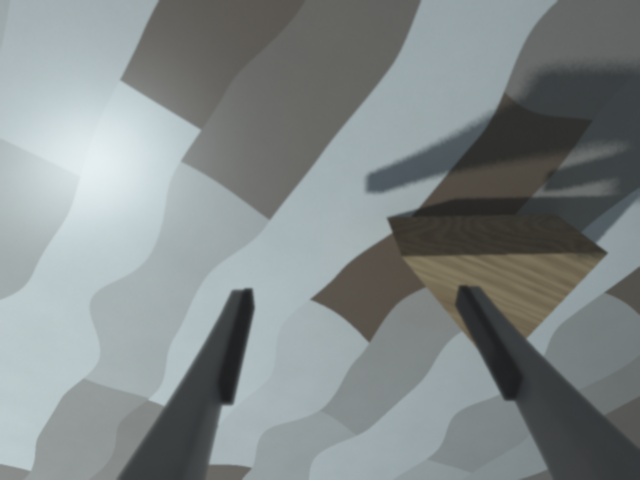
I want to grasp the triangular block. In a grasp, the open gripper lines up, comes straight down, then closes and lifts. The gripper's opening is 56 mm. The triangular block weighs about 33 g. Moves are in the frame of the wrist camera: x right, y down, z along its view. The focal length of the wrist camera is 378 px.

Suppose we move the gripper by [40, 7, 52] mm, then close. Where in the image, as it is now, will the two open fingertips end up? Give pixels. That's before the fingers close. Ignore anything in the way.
[373, 295] and [508, 293]

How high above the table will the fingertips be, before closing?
10 mm

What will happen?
A finger hits the triangular block on the way in.

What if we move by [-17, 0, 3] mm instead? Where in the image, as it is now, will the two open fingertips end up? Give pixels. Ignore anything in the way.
[196, 295] and [391, 293]

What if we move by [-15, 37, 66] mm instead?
[246, 357] and [370, 355]

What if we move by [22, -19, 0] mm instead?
[333, 229] and [534, 226]
